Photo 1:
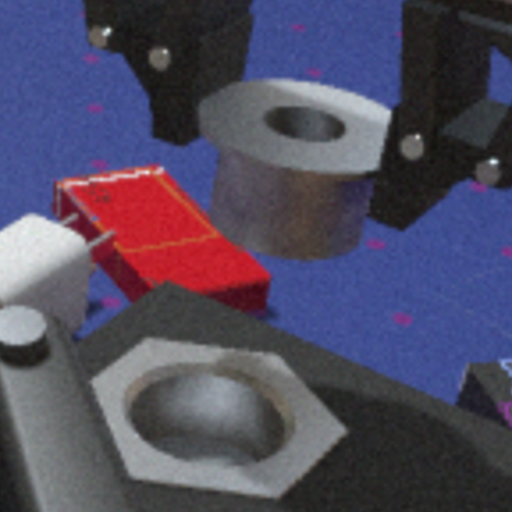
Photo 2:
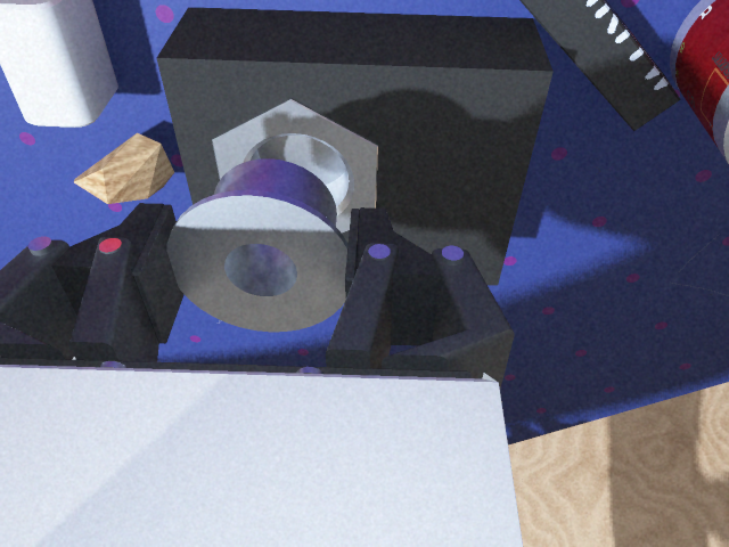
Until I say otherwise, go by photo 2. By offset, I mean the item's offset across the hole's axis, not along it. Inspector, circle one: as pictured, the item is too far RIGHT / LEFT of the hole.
Left
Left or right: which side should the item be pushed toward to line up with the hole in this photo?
right
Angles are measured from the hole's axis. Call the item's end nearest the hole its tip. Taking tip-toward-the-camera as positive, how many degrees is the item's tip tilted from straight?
-2 degrees
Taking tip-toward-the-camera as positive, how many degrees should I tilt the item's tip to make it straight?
2 degrees
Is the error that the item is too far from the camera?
No
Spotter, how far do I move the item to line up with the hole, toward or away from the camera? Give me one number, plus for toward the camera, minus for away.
-20 mm
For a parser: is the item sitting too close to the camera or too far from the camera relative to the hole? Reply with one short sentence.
It is too close to the camera.
